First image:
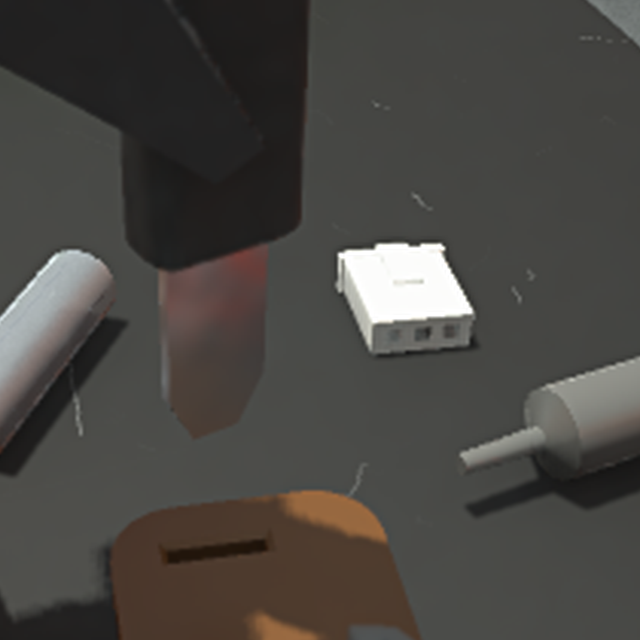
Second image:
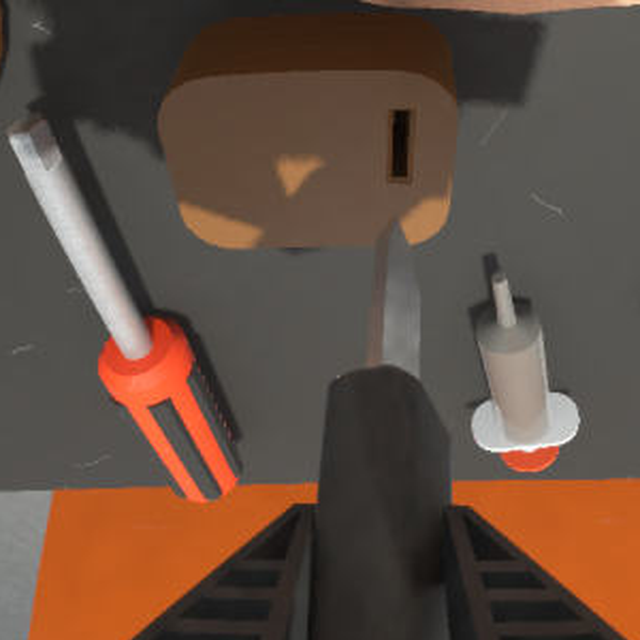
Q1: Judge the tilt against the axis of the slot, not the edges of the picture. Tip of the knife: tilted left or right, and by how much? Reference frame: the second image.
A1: Right by 2°
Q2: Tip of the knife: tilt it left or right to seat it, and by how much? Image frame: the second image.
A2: Left by 2°
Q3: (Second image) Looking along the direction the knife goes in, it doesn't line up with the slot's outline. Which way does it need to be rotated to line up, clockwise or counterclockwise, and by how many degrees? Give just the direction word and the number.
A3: clockwise 20
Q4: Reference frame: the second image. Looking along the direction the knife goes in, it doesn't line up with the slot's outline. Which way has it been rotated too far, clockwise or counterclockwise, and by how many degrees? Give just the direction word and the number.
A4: counterclockwise 20
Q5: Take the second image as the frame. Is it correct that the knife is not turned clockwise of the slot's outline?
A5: Yes
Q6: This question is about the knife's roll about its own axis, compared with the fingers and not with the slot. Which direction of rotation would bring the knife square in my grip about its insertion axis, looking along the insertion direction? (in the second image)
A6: Clockwise
